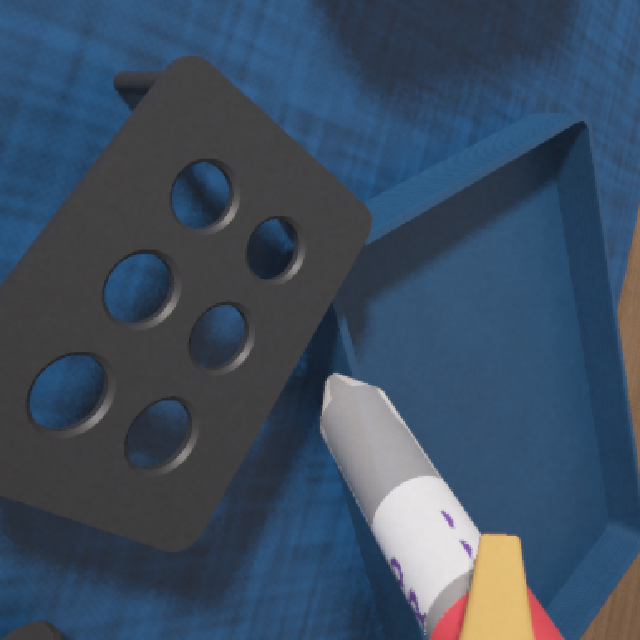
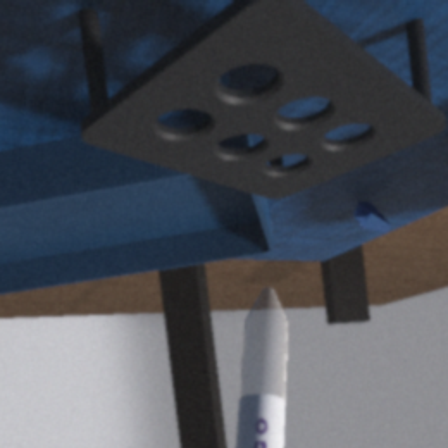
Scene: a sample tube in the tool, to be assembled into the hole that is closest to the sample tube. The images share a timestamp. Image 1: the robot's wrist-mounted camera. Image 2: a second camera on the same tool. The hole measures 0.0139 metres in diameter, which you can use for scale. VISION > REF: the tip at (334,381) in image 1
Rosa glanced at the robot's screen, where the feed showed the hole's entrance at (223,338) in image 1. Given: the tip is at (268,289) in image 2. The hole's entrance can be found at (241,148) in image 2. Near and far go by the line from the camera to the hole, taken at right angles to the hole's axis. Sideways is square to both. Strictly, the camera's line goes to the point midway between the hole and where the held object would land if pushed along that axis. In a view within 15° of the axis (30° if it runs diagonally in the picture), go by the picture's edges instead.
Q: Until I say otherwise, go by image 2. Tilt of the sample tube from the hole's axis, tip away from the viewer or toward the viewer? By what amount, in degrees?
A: Away, 22°

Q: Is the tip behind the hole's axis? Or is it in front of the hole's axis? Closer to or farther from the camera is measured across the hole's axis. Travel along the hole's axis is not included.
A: In front

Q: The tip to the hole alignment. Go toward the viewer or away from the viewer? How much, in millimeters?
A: Away, 3 mm

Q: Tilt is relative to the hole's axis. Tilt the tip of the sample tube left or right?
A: Left

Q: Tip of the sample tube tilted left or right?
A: Right

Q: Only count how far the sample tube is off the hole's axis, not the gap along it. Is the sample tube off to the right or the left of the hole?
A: It's off to the right.

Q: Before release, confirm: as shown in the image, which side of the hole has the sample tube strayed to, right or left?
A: Right
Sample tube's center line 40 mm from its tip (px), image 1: (431,543)
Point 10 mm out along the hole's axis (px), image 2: (245,183)
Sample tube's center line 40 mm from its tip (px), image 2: (260,424)
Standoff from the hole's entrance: 41 mm
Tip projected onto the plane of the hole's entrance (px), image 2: (251,141)
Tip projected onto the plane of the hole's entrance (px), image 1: (207,332)

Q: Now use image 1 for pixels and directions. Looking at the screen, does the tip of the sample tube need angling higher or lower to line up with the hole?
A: Lower
